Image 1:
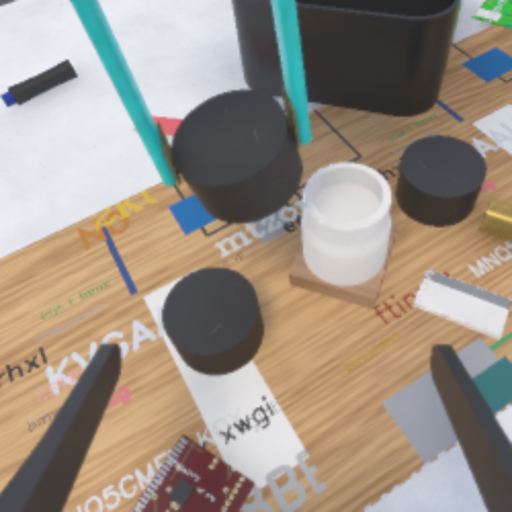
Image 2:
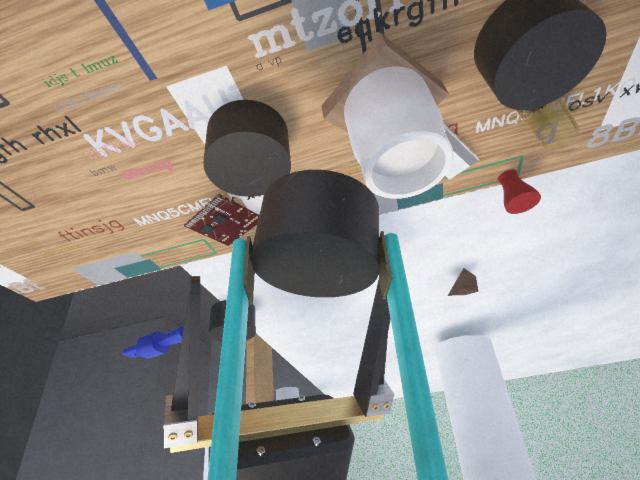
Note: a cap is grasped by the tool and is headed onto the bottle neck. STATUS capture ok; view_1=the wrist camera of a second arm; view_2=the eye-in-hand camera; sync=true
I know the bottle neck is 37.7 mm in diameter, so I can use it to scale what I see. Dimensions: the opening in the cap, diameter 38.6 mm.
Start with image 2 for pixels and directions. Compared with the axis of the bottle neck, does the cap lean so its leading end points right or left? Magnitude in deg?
right, 11 deg
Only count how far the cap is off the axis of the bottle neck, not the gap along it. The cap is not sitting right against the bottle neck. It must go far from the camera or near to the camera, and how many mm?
Far from the camera, by 14.7 mm.
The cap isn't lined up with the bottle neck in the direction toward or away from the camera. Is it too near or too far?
Too near
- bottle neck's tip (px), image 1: (347, 193)
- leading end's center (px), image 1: (249, 176)
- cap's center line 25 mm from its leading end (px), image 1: (227, 135)
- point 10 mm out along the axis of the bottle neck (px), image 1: (347, 178)
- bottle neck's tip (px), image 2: (408, 169)
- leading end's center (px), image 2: (320, 210)
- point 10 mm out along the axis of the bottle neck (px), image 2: (414, 186)
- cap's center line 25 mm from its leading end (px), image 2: (314, 268)
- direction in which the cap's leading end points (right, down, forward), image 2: [0.10, -0.82, 0.56]
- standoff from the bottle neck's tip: 21.8 mm
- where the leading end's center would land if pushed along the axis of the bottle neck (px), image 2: (314, 169)
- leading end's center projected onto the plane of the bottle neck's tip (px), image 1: (255, 210)
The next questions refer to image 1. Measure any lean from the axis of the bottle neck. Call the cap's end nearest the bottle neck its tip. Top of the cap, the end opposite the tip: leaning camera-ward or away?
Camera-ward
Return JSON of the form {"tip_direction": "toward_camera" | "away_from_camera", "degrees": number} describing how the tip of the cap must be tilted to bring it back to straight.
{"tip_direction": "toward_camera", "degrees": 5}
